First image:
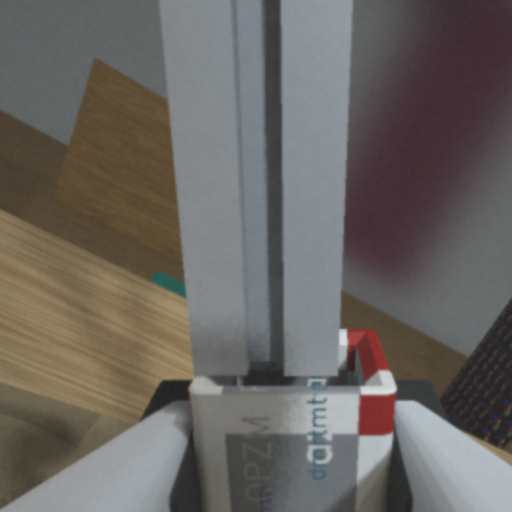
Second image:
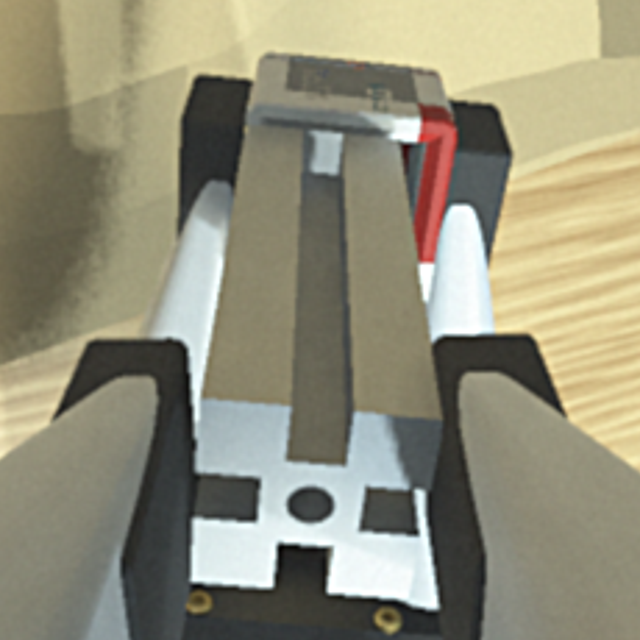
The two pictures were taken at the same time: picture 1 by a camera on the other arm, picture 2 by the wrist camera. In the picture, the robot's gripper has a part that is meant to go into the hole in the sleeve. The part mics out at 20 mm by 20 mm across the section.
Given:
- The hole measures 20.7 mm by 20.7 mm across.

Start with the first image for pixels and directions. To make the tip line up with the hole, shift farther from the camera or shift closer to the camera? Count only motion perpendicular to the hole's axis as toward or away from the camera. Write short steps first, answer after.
The first image: tip at (270, 351), hole at (294, 355)
The second image: tip at (315, 203), hole at (341, 212)
Let g be the gap along the axis, d the offset away from the first image's camera, and s the offset to the right in the first image
s ≈ -3.7 mm
In the first image it looks 0.7 mm out along the axis: 0.94 g + 0.33 d + 0.01 s = 0.7
In the second image it looks -1.3 mm out along the axis: 0.39 g - 0.92 d + 0.07 s = -1.3
Solving: g = 0.3 mm, d = 1.3 mm
Answer: Closer

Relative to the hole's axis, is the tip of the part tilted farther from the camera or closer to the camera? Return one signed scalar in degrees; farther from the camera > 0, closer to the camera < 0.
0

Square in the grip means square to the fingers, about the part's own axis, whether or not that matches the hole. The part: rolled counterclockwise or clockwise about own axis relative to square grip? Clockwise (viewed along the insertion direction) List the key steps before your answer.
Across its tip, its midline runs from (205, 350) to (334, 351)
Square in the fingers, that would run from (204, 353) to (334, 349)
So it's rolled about 7° clockwise
Answer: Clockwise

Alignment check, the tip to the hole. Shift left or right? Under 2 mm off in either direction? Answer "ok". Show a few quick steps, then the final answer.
Tip at (270, 351), hole at (294, 355)
Gap along the axis ≈ 0.3 mm
Pushed straight in, it lands at (270, 353)
Its miss has a component of 24.3 px left
Scale that way ≈ 6.5 px/mm
Offset = 24.3 / 6.5 = 3.7 mm
Answer: Right

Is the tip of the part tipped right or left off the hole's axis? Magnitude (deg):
Left, 1°

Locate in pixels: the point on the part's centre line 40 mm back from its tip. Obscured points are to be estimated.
(263, 34)

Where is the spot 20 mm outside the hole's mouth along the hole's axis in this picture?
(292, 215)

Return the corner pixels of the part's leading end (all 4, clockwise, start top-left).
(214, 330), (332, 332), (337, 376), (193, 374)

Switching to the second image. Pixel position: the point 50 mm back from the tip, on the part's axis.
(312, 402)

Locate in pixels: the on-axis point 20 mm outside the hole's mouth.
(342, 276)

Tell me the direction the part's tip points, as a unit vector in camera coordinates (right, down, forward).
[0.01, -0.58, 0.81]

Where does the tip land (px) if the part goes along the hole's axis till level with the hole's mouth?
(315, 202)
